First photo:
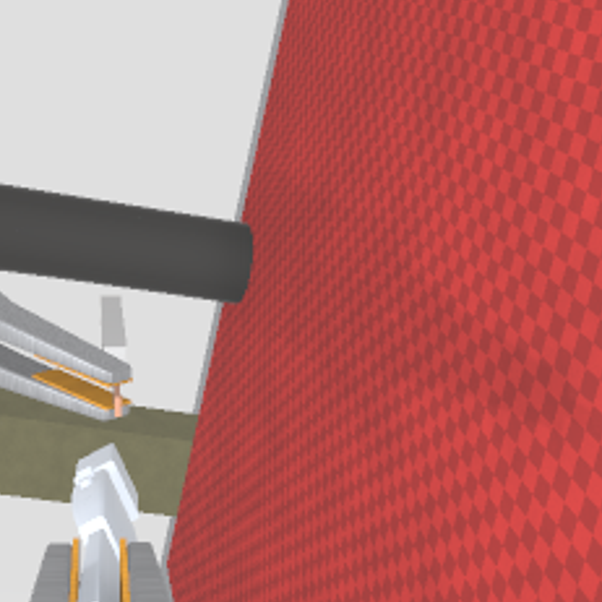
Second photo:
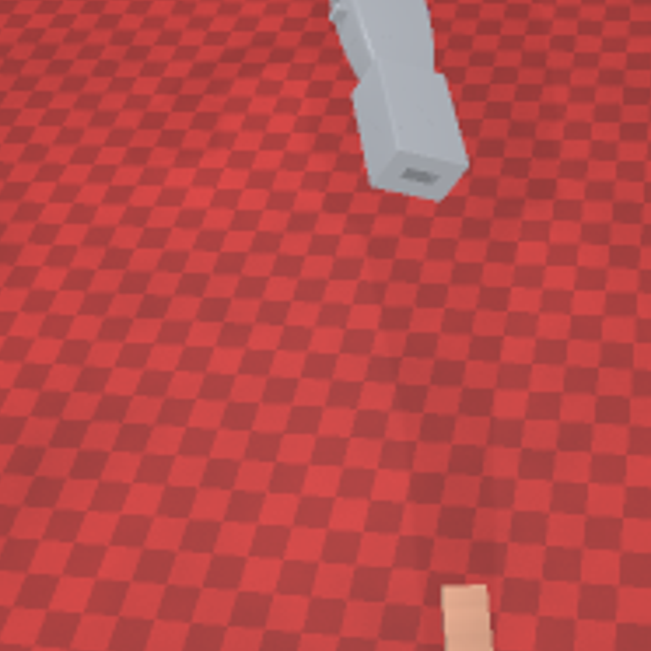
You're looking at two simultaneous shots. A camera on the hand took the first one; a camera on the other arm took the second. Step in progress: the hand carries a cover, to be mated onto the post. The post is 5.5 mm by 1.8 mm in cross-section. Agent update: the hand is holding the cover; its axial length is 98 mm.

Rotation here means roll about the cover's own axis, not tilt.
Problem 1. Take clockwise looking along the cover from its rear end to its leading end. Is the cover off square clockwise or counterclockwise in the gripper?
Counterclockwise
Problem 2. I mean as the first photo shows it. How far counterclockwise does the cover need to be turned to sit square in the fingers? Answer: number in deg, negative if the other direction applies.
-26
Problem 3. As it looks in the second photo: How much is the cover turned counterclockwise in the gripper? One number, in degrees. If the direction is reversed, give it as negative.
-26
